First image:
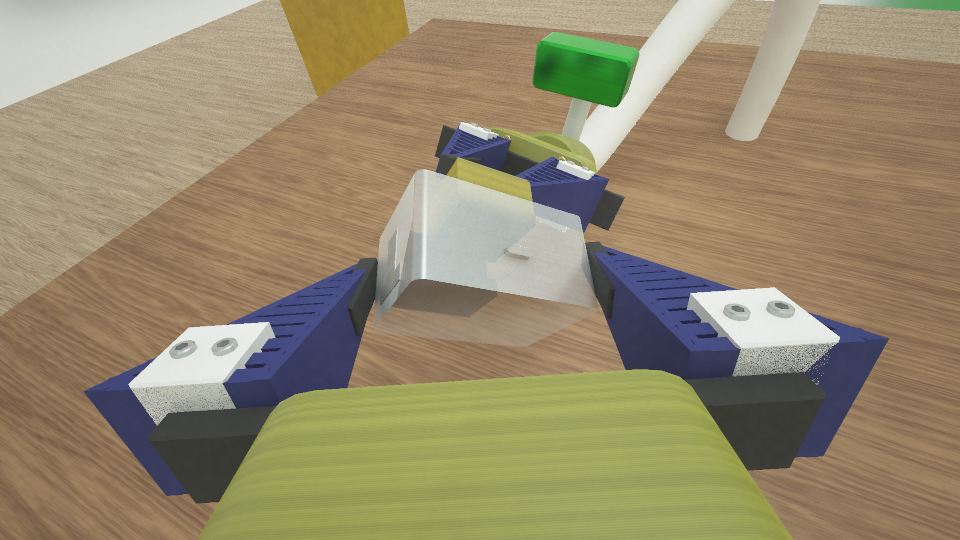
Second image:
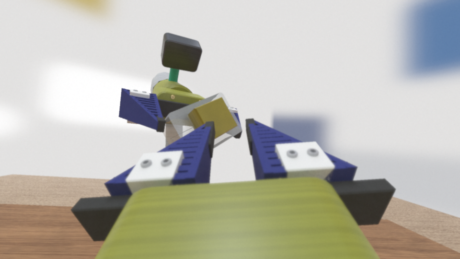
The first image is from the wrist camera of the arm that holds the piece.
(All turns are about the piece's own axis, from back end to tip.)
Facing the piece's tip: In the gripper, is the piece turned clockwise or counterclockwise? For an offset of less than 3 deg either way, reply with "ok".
counterclockwise
